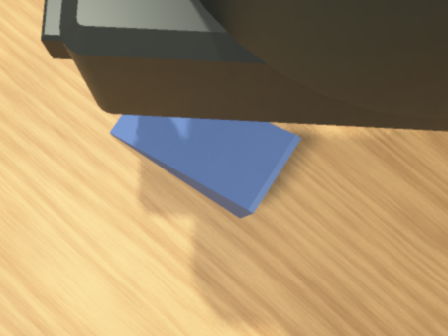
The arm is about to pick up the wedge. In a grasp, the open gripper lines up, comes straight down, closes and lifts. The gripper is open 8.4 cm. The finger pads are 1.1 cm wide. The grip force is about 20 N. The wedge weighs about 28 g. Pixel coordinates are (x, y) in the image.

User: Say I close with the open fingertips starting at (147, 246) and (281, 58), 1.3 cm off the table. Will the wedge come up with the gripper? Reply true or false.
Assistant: true
